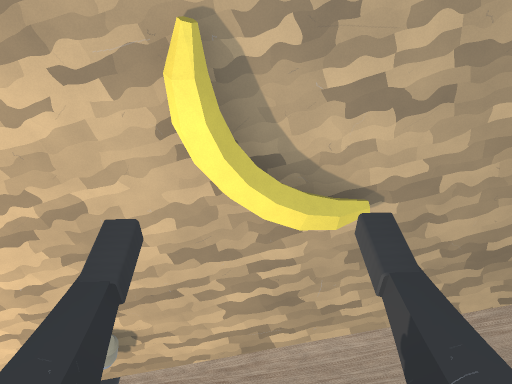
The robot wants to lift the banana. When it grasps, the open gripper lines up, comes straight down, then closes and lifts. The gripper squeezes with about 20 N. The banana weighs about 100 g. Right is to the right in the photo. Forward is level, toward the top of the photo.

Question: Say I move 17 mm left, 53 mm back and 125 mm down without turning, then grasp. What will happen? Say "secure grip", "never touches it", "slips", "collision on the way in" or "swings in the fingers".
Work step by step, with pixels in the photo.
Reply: Open fingertips: (171, 157) and (268, 155)
Their height above the table: 16 mm
Way in: clear.
The fingers overlap it by 12 mm from their tips.
They meet a corner or a slope.
That's too steep for friction to hold.
Answer: slips

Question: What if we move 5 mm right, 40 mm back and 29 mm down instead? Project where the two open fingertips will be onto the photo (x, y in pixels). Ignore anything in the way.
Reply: (186, 251) and (335, 247)

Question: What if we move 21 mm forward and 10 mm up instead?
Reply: (115, 193) and (381, 187)

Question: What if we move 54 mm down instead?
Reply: (170, 138) and (323, 135)
